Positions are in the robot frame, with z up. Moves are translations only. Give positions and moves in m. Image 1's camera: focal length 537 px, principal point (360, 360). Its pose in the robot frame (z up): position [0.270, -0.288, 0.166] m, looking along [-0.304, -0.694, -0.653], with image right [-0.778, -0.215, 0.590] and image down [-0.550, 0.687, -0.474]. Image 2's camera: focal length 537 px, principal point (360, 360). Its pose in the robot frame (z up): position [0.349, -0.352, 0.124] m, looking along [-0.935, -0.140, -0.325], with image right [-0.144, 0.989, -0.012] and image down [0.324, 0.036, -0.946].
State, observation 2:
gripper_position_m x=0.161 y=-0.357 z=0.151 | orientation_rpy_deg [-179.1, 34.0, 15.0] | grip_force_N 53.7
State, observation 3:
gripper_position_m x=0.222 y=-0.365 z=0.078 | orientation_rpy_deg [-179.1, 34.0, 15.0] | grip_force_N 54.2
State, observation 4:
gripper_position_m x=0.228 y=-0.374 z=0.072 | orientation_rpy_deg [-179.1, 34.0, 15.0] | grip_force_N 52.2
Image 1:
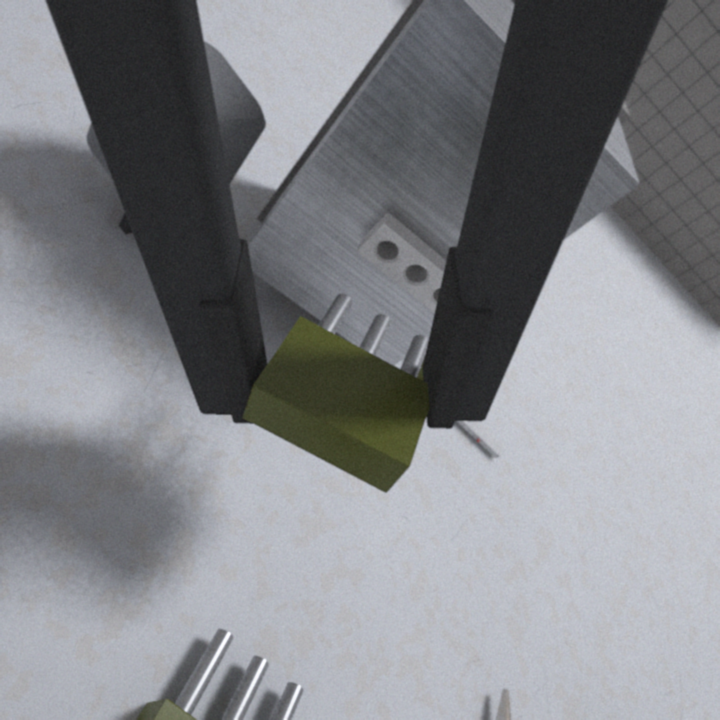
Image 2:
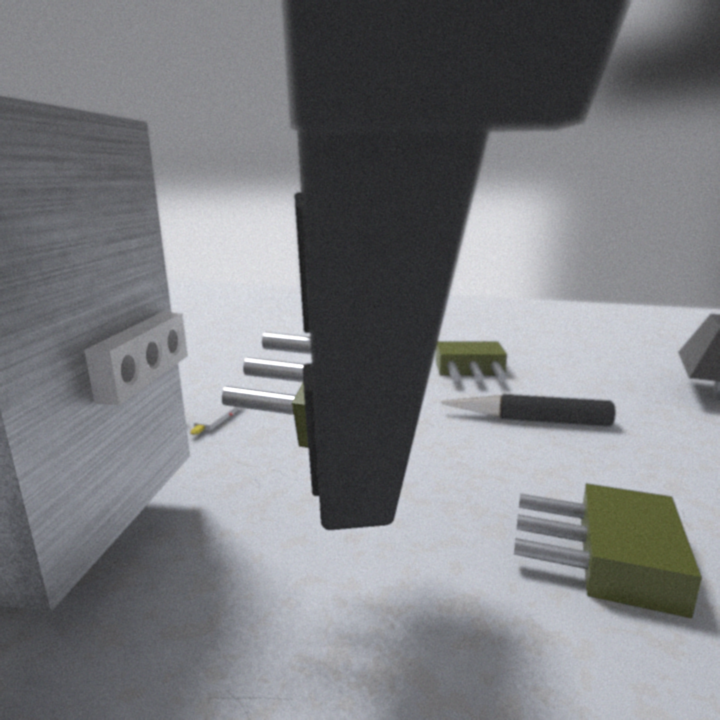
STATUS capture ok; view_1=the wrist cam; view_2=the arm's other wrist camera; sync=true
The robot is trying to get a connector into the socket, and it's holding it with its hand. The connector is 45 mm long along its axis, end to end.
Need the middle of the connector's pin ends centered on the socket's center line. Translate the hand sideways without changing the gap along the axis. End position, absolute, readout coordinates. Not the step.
x=0.221 y=-0.374 z=0.072
